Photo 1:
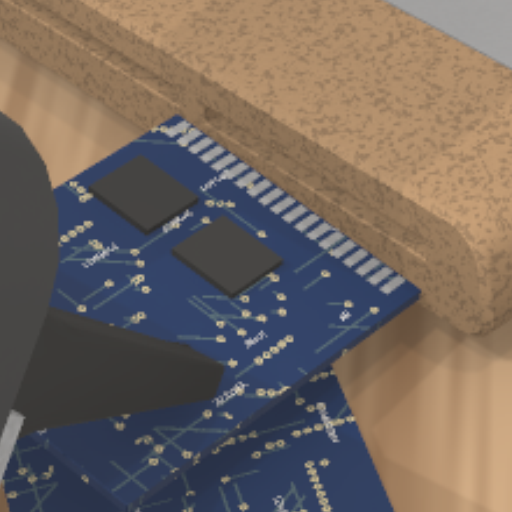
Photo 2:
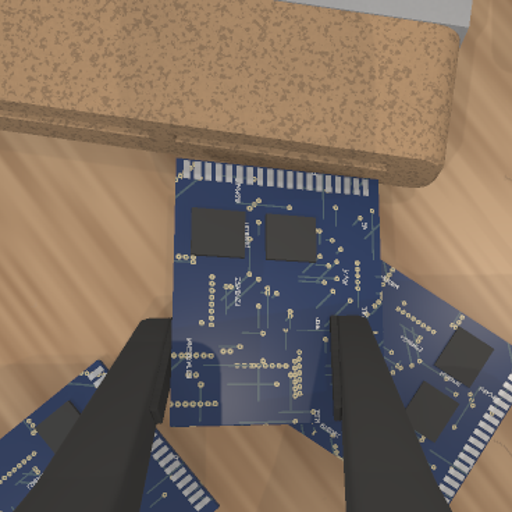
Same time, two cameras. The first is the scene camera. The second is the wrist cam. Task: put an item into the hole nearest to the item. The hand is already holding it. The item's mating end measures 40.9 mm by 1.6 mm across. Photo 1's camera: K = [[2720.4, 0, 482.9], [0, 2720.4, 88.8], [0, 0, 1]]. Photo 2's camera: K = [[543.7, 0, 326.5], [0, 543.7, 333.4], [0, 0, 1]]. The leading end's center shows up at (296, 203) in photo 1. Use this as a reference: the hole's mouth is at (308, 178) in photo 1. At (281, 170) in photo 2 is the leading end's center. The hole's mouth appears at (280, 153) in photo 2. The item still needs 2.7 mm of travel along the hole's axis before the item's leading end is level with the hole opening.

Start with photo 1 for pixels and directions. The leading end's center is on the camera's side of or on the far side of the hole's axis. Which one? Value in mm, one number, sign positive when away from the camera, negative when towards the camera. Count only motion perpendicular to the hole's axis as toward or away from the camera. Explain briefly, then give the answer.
Photo 1: leading end at (296, 203), hole at (308, 178)
Photo 2: leading end at (281, 170), hole at (280, 153)
Let g be the gap along the axis, d the offset away from photo 1's camera, and s the offset downward in photo 1
s ≈ 1.9 mm
In photo 1 it looks 2.9 mm out along the axis: 0.89 g + 0.47 d = 2.9
In photo 2 it looks 0.7 mm across the axis (right is positive): -0.65 d + 0.76 s = 0.7
Solving: g = 2.7 mm, d = 1.1 mm
Answer: 1.1

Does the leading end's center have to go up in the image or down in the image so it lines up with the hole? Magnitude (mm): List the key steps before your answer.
Leading end at (296, 203), hole at (308, 178)
Gap along the axis ≈ 2.7 mm
Pushed straight in, it lands at (312, 194)
Its miss has a component of 15.5 px down in the image
Scale that way ≈ 8.05 px/mm
Offset = 15.5 / 8.05 = 1.9 mm
Answer: 1.9 mm up

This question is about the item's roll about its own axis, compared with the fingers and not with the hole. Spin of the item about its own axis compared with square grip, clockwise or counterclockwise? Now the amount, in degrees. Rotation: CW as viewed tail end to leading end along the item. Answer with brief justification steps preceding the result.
Across its leading end, its midline runs from (178, 118) to (420, 293)
Square in the fingers, that would run from (177, 150) to (423, 260)
So it's rolled about 14° clockwise
Answer: 14° clockwise

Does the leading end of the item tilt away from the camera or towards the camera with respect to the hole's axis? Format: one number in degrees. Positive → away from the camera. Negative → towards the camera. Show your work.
If it were straight, the item would be seen about 63° from end-on
It's seen about 53° from end-on
Its tail end leans 63 - 53 = 10° towards the camera, so its leading end points away from the camera
Answer: 10

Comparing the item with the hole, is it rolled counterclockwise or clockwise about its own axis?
Clockwise

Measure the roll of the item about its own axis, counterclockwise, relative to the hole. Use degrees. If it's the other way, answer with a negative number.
-15

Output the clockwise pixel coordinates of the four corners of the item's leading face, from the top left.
(179, 113), (421, 288), (419, 297), (178, 123)

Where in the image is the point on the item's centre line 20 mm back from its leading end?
(184, 278)

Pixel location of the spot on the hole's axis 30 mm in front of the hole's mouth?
(115, 294)

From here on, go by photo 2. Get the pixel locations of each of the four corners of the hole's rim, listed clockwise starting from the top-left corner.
(171, 134), (387, 165), (385, 170), (175, 141)

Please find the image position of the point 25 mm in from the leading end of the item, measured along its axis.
(282, 292)

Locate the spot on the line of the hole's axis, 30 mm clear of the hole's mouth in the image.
(258, 303)

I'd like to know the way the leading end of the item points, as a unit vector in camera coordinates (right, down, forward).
[-0.02, -0.99, 0.14]

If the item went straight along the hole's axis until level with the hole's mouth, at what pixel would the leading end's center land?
(283, 157)

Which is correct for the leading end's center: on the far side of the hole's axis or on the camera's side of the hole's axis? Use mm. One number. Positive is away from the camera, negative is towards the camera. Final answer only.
2.1
